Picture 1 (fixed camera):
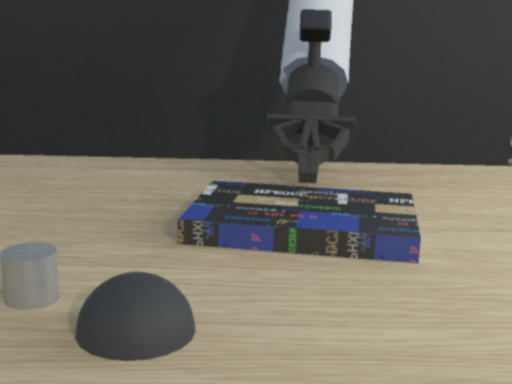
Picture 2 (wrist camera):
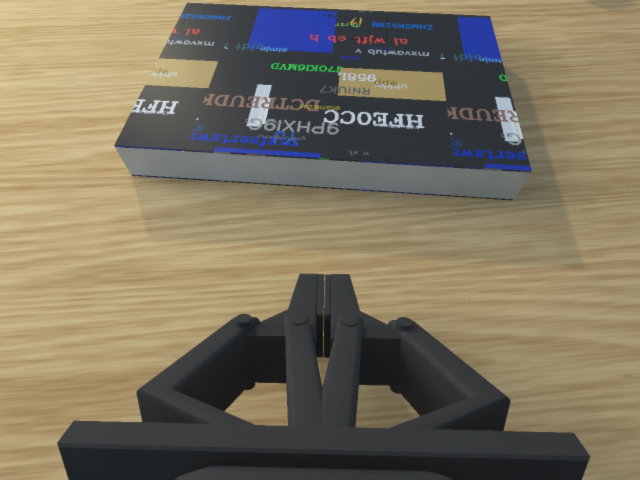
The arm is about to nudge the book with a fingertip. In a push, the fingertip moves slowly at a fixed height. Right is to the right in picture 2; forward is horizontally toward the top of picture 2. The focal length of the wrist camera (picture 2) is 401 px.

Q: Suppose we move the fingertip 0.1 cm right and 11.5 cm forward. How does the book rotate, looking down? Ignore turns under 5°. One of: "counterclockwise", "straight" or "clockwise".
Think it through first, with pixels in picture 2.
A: The push goes from (324, 293) to (324, 92).
In picture 2, it goes mostly up.
The center of mass is at (328, 88). Projected to the push's height, it's at (328, 83).
The push's line passes through the center of mass.
Pushing up, through the center of mass, slides it with almost no turn.
Answer: straight

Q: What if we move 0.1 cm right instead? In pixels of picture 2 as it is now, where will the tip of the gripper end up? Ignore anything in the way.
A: (327, 293)

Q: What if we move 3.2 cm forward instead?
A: (323, 221)
